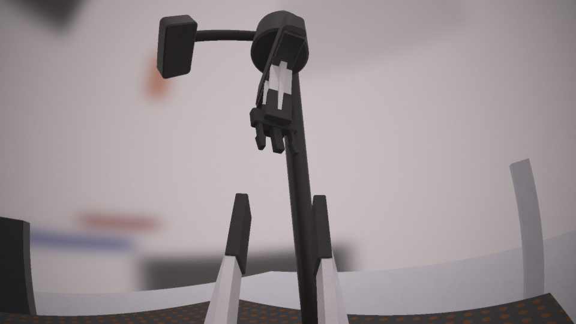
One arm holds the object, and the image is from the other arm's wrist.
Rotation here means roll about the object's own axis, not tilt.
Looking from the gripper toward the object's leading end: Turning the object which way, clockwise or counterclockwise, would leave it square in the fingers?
Clockwise
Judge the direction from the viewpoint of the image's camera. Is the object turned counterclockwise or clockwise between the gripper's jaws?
Clockwise
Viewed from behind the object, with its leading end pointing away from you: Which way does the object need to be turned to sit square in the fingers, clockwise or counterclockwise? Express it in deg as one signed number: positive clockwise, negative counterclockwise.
10.9
